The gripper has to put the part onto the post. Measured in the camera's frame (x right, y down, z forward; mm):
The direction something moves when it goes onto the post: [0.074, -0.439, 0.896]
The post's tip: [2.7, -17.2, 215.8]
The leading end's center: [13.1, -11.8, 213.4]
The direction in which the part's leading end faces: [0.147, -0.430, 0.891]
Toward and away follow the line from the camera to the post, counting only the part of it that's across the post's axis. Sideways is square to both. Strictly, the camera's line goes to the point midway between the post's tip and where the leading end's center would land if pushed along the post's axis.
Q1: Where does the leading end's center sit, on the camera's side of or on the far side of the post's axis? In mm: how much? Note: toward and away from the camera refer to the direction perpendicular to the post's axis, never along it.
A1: 2.9 mm to the far side
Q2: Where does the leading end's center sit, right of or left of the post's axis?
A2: Right
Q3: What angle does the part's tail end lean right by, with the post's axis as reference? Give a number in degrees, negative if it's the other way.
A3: -4.2
